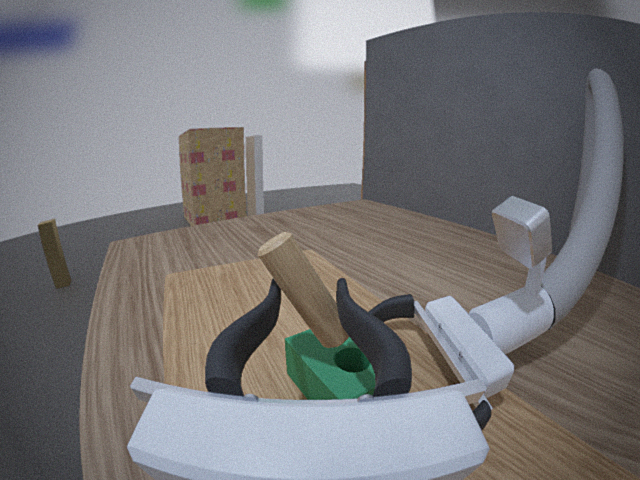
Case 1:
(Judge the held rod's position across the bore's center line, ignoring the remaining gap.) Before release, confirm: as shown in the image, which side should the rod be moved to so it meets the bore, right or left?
Right

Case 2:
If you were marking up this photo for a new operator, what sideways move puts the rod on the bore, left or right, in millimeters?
Right, 10.8 mm

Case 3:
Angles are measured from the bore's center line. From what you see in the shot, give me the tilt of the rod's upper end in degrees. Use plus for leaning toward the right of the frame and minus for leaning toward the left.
-32°

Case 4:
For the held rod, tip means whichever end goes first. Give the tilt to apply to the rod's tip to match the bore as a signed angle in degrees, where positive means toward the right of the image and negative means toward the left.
-32°

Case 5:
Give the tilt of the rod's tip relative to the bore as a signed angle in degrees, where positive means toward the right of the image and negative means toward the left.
+32°

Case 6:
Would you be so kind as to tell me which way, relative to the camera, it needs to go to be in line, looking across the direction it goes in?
Away from the camera

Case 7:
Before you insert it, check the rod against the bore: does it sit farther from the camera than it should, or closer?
Closer

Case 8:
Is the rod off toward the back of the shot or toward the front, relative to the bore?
Toward the front
